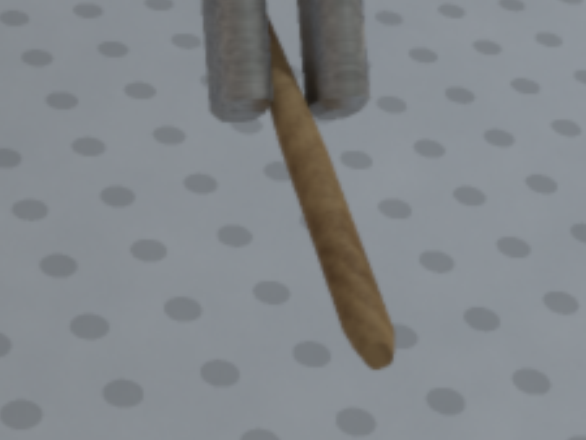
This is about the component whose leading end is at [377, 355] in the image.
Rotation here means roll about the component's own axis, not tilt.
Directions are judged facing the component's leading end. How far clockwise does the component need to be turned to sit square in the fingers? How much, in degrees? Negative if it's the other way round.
30.9
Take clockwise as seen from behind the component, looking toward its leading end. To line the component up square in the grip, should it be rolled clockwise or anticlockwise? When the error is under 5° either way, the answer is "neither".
Anticlockwise
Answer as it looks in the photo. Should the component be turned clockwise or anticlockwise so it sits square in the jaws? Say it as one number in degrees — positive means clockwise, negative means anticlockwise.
30.9
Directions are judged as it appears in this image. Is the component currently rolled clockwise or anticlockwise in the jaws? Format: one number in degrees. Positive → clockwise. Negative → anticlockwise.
-30.9
